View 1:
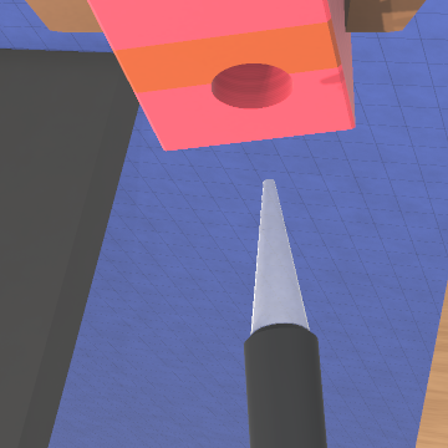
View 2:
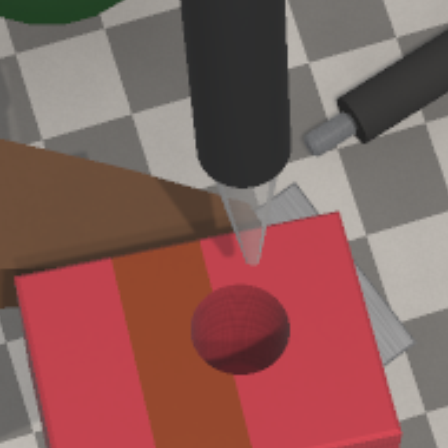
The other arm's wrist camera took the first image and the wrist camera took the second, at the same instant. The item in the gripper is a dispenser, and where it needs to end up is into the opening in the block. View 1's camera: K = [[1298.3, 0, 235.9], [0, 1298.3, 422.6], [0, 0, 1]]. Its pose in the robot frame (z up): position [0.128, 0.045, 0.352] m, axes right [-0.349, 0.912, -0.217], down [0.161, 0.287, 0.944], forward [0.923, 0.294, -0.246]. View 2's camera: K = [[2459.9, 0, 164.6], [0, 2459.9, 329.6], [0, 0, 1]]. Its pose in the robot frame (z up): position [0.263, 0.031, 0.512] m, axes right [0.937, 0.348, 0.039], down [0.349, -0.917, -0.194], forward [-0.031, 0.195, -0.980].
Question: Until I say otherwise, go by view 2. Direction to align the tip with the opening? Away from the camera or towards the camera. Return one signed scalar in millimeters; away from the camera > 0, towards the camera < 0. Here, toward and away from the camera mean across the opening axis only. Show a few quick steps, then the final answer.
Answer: View 2: tip at (252, 259), opening at (240, 329)
View 1: tip at (269, 181), opening at (252, 86)
Let g be the gap along the axis, d the offset away from view 2's camera, and s the offset to the right in view 2
s ≈ 0.9 mm
In view 2 it looks 6.6 mm out along the axis: 0.42 g + 0.91 d = 6.6
In view 1 it looks 10.6 mm out along the axis: 0.85 g + 0.05 d + 0.53 s = 10.6
Solving: g = 11.8 mm, d = 1.8 mm
Answer: -1.8
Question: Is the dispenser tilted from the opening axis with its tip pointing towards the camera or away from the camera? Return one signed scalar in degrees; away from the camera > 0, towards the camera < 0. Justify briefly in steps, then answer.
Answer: If it were straight, the dispenser would be seen about 26° from end-on
It's seen about 28° from end-on
Its rear end leans 28 - 26 = 2° away from the camera, so its tip points towards the camera
Answer: -2
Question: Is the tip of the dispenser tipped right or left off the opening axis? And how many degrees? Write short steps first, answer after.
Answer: Tip at (252, 259)
30 mm back along its center line: (239, 87)
If it were straight, that would be at (259, 98)
The difference has a component of 20.2 px left
At about 12.11 px/mm, that's 20.2 / 12.11 = 1.7 mm
Its rear end leans asin(1.7 / 30) = 3° that way, so its tip points right
Answer: 3 deg right
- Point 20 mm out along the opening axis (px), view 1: (256, 242)
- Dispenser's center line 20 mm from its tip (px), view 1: (280, 340)
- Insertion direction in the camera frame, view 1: [-0.02, -0.95, 0.30]
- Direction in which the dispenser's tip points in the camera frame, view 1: [-0.06, -0.93, 0.35]
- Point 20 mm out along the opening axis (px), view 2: (243, 236)
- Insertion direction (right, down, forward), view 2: [0.01, 0.42, 0.91]
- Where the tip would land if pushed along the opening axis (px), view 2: (250, 313)
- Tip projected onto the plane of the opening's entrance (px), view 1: (266, 91)
